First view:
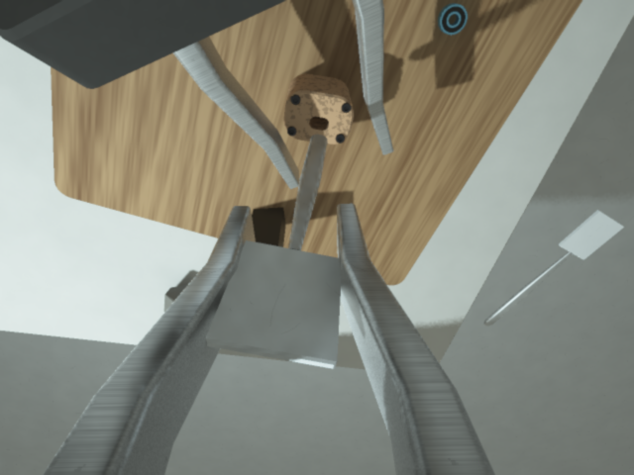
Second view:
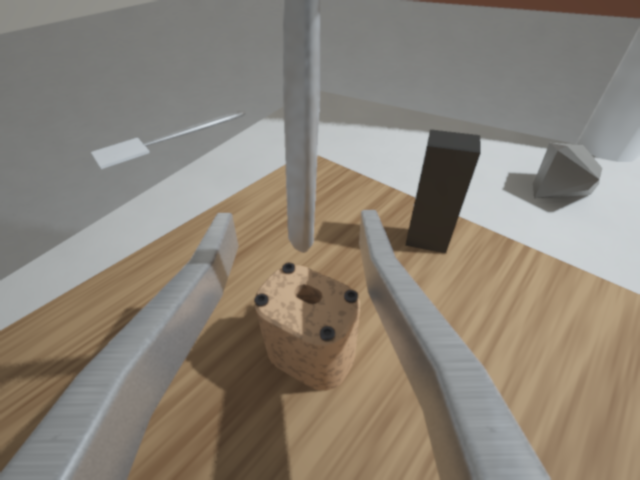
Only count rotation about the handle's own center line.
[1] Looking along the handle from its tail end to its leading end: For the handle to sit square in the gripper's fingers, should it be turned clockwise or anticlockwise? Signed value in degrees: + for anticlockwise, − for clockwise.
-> 11
